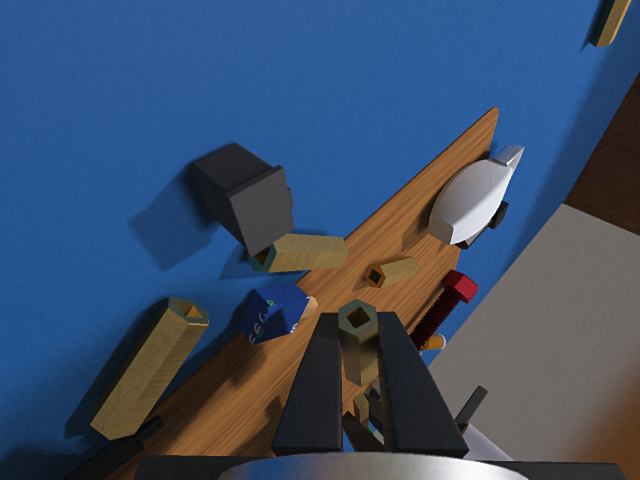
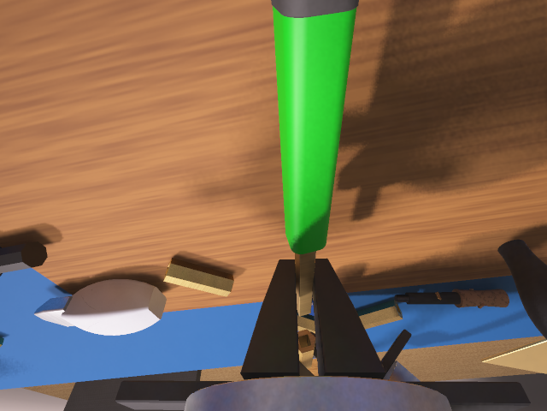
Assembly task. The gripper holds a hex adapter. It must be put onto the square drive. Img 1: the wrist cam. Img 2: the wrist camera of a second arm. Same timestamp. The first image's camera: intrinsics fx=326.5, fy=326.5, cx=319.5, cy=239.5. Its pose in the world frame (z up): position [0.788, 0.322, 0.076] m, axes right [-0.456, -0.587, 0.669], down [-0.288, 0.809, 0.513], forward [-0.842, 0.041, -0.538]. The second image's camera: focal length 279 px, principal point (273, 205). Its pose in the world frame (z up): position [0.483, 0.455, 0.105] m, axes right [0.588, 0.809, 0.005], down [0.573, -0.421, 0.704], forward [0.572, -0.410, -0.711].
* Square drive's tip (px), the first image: (360, 400)
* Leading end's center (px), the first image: (360, 370)
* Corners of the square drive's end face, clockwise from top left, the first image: (352, 398), (362, 392), (368, 402), (358, 409)
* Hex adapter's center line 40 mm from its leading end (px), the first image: (357, 321)
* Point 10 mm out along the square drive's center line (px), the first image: (360, 393)
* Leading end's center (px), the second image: (304, 341)
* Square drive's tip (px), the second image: (303, 308)
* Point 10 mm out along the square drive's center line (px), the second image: (303, 316)
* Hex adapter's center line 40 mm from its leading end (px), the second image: (303, 358)
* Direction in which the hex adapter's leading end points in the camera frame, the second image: [-0.06, -0.67, -0.74]
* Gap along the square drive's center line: 0.0450 m
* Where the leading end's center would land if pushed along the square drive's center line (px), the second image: (306, 313)
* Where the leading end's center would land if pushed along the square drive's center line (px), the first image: (362, 405)

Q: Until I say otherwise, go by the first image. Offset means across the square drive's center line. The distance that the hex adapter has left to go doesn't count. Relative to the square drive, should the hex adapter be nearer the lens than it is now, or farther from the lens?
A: Farther
